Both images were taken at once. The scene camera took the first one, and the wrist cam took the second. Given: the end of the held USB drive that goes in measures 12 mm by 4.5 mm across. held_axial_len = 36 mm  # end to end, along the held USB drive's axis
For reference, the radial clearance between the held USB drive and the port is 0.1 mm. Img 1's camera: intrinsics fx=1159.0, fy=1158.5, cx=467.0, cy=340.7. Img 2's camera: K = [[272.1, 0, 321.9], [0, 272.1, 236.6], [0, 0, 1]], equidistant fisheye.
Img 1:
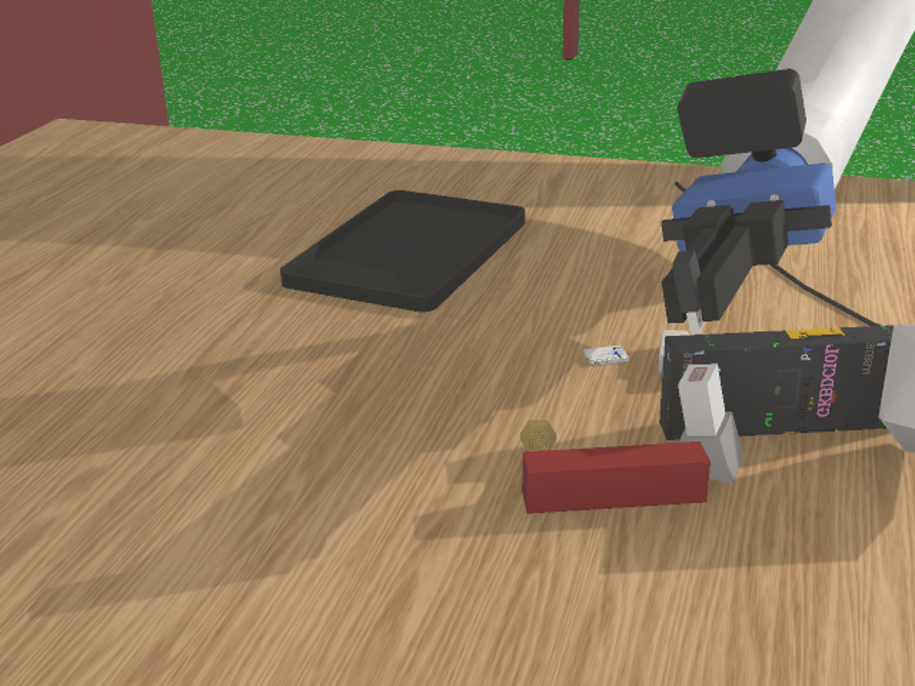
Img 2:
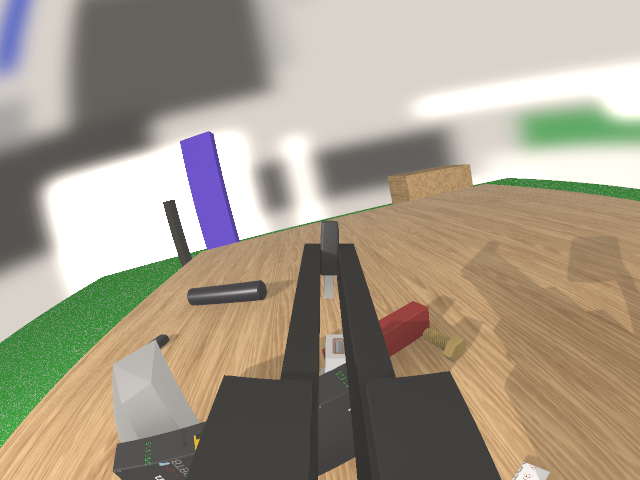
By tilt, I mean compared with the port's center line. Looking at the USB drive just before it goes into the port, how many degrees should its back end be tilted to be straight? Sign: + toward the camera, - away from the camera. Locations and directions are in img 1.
-4.9°
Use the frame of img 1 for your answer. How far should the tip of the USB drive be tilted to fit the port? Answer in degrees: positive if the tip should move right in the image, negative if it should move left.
-1.8°
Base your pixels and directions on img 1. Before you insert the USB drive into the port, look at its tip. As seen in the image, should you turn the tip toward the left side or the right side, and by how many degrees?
The left side, 1.8 degrees
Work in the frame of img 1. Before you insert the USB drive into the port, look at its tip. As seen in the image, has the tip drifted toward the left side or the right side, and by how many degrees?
The right side, 1.8 degrees
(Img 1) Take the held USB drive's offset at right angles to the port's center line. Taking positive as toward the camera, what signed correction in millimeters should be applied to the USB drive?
-8.1 mm
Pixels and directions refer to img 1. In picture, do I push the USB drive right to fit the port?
No
